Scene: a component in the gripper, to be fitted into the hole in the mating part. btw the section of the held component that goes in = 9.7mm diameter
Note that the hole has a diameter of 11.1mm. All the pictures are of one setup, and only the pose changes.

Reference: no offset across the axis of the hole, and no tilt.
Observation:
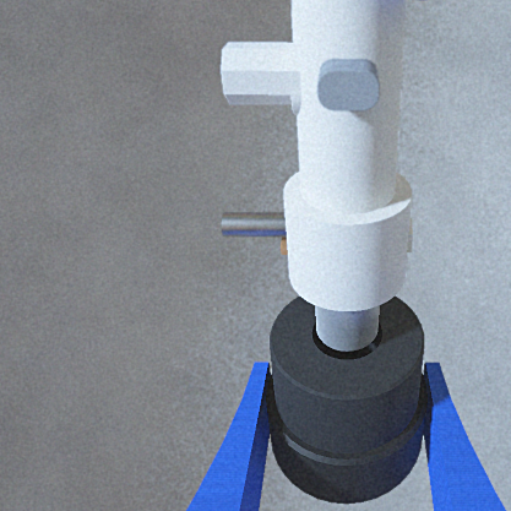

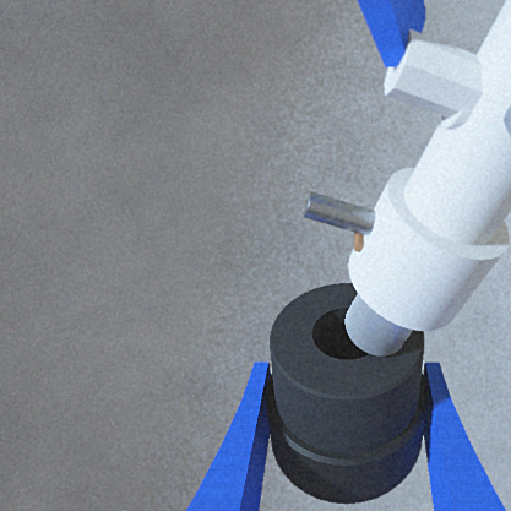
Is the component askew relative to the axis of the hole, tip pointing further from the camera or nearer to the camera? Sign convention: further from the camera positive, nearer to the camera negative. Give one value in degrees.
6
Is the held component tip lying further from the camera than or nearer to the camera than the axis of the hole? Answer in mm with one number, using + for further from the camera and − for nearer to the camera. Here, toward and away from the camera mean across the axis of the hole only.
-1.1

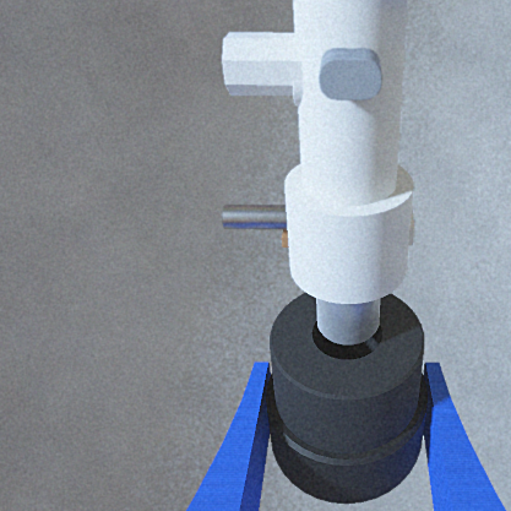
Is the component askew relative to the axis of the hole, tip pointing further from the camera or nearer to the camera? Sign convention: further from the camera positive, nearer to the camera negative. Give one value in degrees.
0
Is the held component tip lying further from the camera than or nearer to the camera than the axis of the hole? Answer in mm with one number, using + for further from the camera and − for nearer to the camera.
0.3

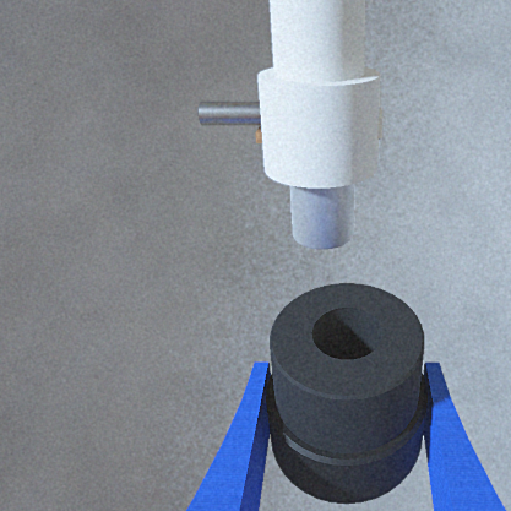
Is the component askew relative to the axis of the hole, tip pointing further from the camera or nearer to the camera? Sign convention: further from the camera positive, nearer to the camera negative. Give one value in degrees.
-7
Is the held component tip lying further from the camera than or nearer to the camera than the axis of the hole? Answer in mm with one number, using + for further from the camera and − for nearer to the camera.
8.2

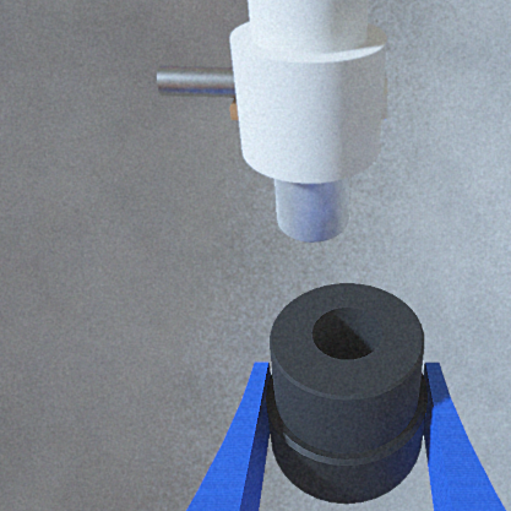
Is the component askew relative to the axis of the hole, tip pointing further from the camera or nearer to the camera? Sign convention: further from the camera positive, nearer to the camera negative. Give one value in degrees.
4
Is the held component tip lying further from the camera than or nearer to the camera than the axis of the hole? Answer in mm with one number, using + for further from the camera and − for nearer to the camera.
0.2

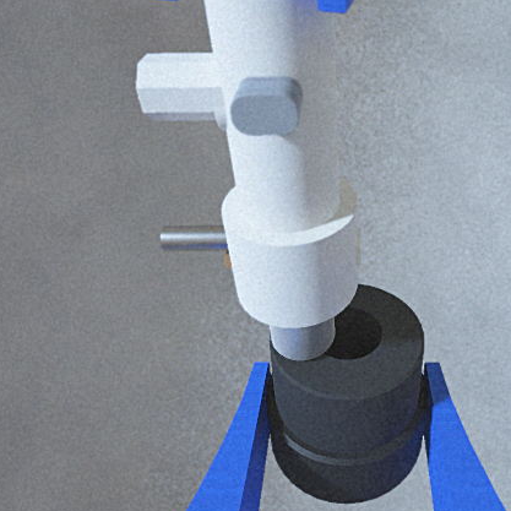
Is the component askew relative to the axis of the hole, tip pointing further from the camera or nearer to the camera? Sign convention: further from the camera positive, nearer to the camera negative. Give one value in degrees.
4
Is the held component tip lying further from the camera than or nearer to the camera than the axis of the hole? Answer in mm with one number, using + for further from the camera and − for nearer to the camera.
-1.3

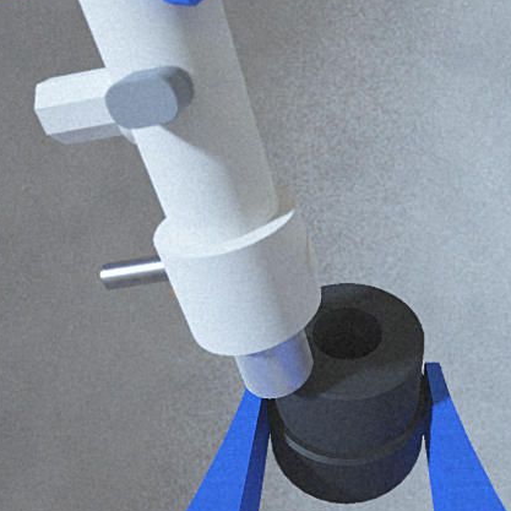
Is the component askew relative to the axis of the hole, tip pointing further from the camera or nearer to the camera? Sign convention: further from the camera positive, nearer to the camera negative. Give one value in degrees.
-5
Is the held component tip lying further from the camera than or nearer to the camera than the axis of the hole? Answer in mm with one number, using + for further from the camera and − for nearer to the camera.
-8.5

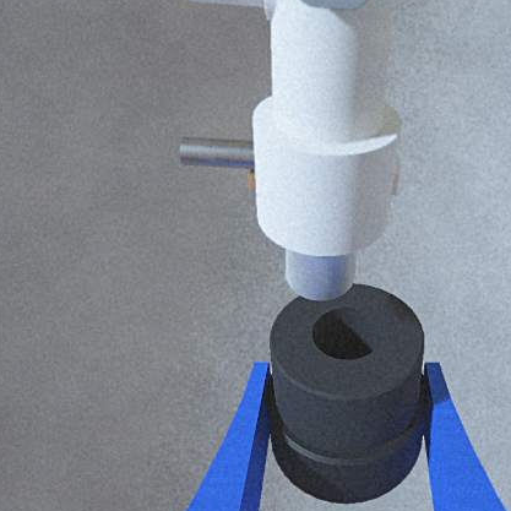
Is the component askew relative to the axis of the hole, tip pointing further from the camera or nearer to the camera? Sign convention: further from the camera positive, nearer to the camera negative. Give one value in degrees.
5
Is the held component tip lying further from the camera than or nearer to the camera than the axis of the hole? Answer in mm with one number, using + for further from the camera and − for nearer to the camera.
-1.3
